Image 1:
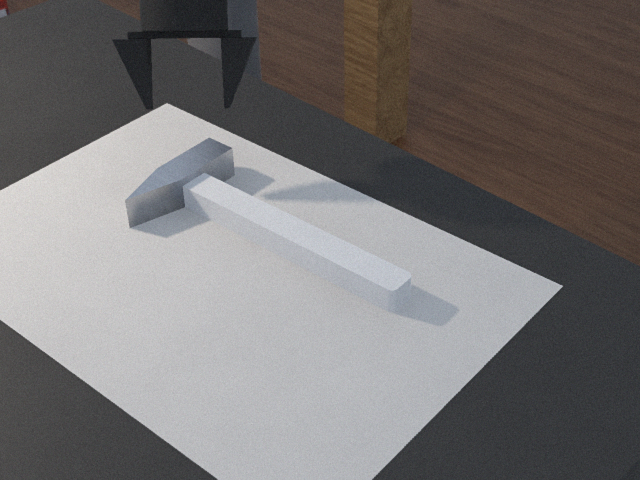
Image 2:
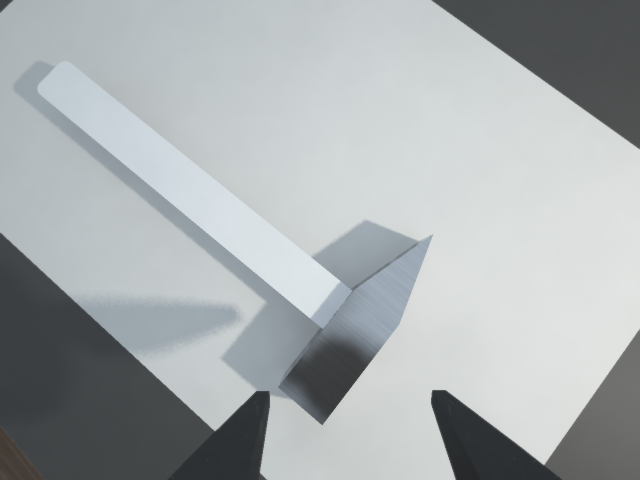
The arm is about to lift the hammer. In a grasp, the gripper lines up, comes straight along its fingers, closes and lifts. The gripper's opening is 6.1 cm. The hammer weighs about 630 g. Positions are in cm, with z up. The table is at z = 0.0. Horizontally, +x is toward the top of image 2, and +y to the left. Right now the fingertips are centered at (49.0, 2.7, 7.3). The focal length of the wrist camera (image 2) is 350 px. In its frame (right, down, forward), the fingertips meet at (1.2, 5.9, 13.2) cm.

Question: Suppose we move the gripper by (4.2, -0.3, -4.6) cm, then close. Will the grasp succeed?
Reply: No

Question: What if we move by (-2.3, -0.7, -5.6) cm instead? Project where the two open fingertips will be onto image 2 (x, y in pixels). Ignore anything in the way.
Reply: (298, 410) and (414, 409)

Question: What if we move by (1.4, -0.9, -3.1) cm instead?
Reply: (299, 344) and (428, 343)

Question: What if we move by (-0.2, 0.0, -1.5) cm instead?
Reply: (275, 390) and (420, 389)

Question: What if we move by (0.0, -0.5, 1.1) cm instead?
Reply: (278, 406) and (454, 405)
